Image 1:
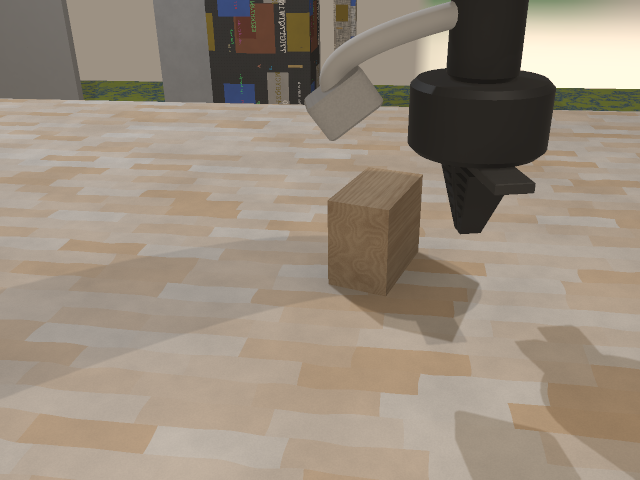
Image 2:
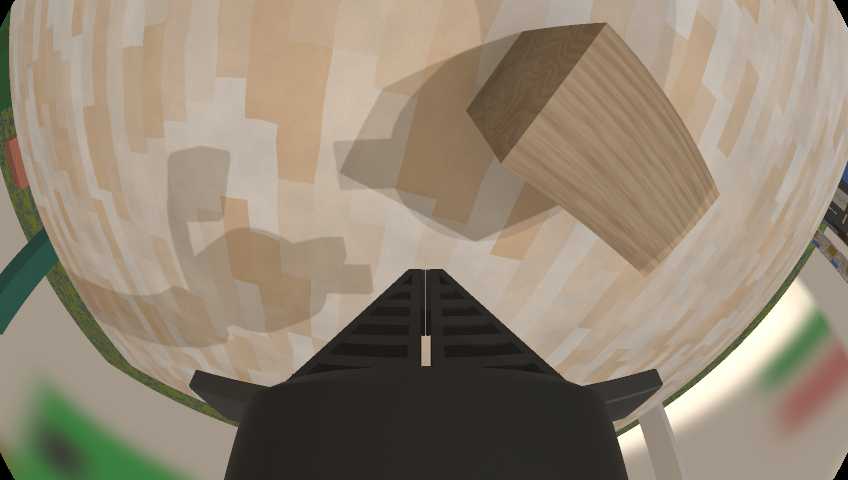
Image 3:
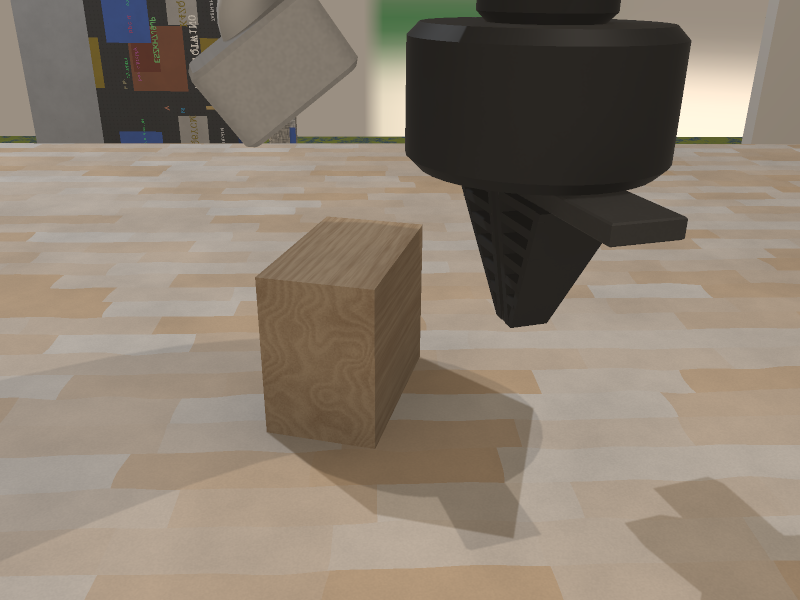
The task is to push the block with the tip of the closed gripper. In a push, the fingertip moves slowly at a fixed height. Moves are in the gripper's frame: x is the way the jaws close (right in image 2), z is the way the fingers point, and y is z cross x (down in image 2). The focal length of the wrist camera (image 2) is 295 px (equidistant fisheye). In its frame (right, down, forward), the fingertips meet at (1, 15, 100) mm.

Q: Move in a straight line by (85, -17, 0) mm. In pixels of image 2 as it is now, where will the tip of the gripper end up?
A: (648, 241)

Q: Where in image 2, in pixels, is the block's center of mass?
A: (592, 142)

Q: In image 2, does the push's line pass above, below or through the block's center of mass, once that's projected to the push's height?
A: Below it

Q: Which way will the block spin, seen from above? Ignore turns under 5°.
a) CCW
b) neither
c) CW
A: a

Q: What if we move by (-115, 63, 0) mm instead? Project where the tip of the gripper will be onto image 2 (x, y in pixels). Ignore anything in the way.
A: (228, 353)

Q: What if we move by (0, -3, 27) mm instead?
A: (425, 231)

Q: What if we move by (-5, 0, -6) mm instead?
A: (410, 297)

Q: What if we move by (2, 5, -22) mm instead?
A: (433, 347)
